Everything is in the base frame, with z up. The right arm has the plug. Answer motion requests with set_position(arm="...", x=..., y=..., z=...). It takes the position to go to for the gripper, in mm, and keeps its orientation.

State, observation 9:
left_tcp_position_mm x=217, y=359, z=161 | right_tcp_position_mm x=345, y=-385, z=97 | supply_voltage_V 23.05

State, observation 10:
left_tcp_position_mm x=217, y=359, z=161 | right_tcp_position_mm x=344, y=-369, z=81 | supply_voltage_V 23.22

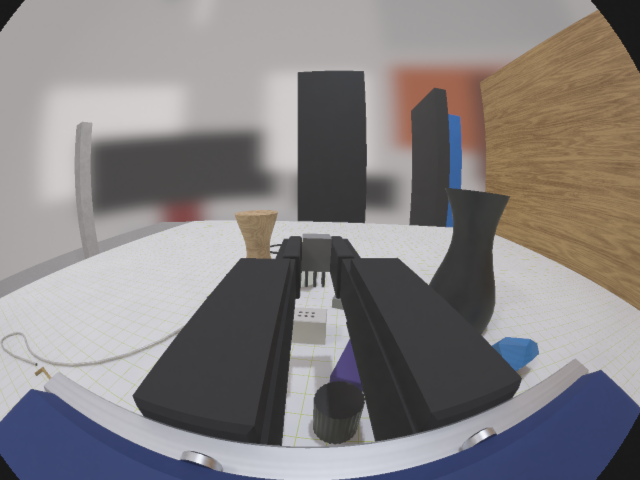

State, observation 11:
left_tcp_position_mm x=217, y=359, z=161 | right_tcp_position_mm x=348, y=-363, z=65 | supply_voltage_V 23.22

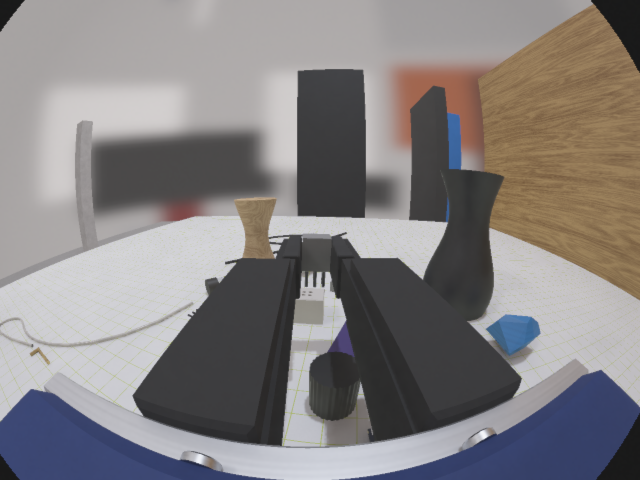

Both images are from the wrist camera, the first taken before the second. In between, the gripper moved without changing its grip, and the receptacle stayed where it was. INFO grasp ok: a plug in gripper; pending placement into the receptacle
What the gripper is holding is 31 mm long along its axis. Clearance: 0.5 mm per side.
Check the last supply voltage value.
23.22 V
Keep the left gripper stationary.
set_position(arm="left", x=217, y=359, z=161)
